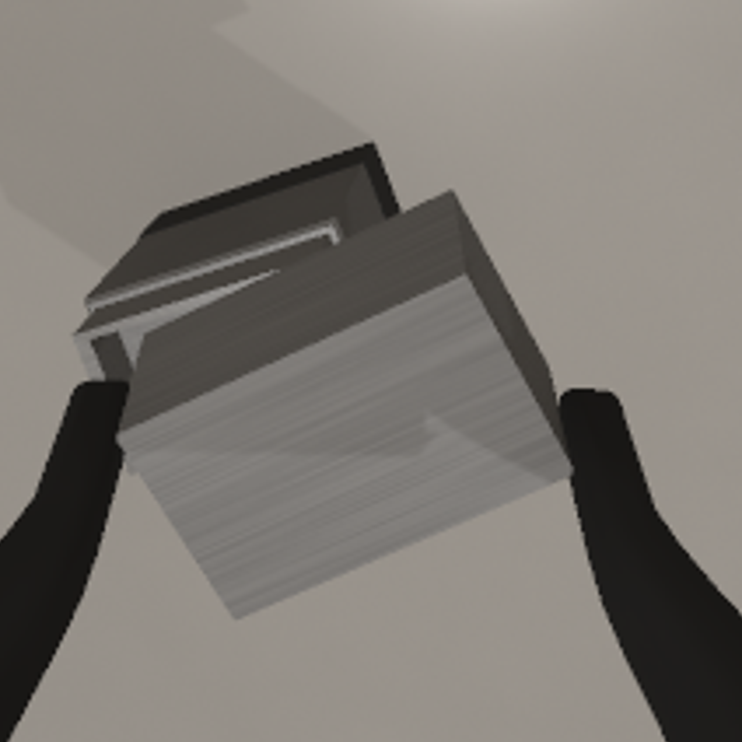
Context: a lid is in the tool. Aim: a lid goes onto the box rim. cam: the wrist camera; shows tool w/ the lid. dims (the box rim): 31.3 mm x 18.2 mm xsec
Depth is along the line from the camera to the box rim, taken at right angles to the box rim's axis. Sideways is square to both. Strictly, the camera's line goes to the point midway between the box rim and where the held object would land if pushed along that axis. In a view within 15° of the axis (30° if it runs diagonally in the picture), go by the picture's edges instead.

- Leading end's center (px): (347, 348)
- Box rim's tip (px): (220, 369)
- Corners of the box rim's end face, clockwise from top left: (71, 335), (317, 257), (374, 403), (129, 475)
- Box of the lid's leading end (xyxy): [144, 187, 549, 498]
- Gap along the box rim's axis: 8.4 mm
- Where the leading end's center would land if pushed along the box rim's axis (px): (358, 317)
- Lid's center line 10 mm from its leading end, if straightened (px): (331, 391)

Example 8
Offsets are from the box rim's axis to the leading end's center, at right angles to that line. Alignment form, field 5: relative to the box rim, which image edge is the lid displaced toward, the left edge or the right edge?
Right edge

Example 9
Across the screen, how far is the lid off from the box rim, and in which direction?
11.7 mm to the right

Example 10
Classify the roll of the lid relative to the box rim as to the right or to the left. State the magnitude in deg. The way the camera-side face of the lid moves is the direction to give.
Left, 6°

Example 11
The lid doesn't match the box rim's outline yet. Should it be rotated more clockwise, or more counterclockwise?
It should be rotated more clockwise.

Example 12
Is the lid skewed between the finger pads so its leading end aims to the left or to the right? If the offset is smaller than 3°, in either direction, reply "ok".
ok

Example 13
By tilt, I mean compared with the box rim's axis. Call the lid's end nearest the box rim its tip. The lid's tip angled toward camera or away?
toward

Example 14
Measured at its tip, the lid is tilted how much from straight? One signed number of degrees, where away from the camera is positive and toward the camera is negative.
-3°

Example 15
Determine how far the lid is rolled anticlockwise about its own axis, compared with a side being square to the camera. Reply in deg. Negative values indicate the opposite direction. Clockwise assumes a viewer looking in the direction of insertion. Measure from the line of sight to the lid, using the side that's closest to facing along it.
28

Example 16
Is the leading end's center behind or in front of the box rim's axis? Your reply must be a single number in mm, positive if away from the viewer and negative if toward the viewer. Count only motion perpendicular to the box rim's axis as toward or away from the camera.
-13.2

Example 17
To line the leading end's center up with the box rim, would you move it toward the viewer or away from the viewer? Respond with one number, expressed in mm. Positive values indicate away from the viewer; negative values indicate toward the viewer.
13.2

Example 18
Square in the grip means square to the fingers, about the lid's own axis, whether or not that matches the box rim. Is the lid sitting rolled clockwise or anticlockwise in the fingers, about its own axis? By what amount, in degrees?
Anticlockwise, 28°

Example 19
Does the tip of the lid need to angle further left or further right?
Further right

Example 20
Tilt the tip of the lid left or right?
Right
